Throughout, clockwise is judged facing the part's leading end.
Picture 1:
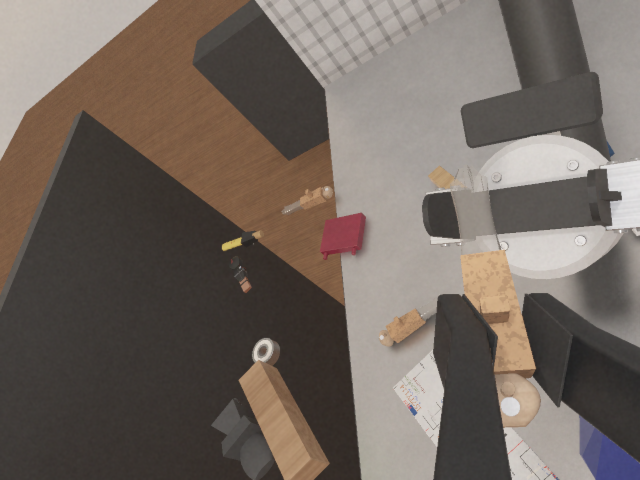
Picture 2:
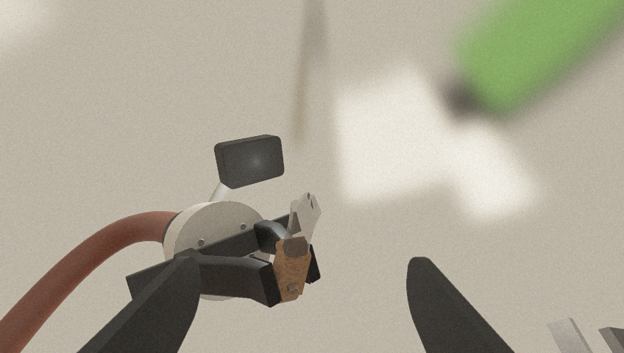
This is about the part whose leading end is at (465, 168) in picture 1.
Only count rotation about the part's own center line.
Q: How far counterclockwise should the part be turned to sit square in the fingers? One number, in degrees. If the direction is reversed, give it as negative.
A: 19

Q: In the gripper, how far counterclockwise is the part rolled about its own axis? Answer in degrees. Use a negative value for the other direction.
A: -19

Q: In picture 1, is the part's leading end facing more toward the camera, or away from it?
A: Away
